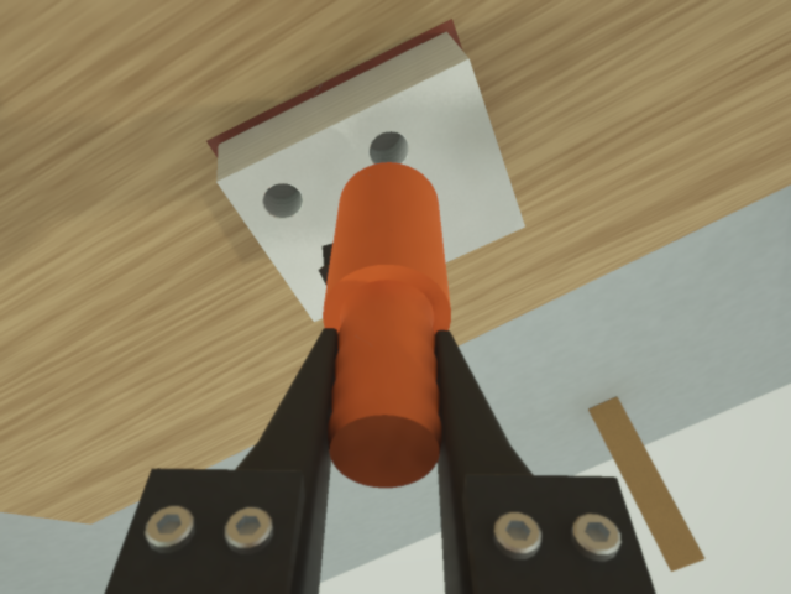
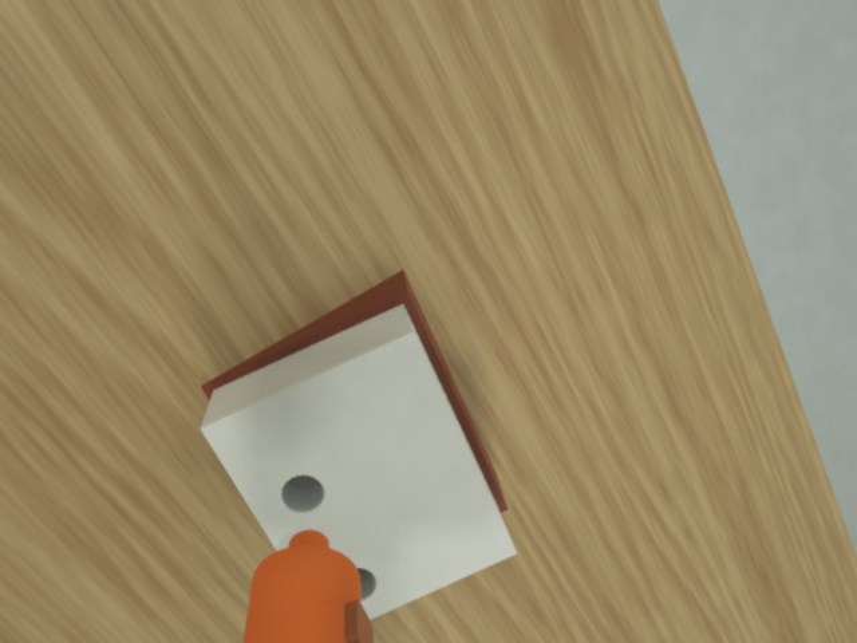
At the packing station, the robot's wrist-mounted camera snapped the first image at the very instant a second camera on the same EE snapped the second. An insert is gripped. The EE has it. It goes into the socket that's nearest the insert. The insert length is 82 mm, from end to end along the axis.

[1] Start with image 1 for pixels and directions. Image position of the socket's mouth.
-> (389, 150)
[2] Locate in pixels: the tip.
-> (389, 187)
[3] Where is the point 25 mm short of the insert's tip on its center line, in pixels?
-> (388, 240)
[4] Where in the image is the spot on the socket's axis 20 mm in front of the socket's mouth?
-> (404, 188)
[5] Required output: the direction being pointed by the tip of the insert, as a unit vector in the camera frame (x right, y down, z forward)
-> [0.01, -0.59, 0.81]
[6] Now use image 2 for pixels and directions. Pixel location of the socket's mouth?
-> (302, 494)
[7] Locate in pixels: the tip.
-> (309, 543)
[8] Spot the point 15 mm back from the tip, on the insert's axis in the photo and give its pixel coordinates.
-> (305, 598)
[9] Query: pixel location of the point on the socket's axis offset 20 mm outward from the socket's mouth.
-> (300, 544)
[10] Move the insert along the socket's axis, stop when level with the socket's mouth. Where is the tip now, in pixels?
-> (310, 503)
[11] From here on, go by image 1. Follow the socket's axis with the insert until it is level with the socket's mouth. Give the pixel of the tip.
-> (378, 157)
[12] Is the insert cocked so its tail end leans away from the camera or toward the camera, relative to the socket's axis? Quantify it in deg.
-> toward, 6 degrees
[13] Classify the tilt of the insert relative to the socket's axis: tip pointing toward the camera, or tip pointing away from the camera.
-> away
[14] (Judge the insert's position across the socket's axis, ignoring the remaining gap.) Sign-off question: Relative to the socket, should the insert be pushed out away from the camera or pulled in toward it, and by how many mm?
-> In toward the camera, 0.6 mm
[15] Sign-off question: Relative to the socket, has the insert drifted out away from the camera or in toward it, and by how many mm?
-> Out away from the camera, 0.6 mm
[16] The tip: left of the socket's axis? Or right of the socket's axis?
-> left
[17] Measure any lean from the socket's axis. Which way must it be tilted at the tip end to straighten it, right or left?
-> left
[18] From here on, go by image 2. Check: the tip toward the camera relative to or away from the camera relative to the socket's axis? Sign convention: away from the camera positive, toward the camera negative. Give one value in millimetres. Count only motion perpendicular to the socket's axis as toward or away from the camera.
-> 2.8
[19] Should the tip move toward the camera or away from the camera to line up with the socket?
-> toward
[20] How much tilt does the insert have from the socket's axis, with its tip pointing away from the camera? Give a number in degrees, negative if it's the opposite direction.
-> -11
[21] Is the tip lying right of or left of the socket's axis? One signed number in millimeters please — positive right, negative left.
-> 1.9
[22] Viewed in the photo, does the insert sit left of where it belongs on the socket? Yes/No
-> No
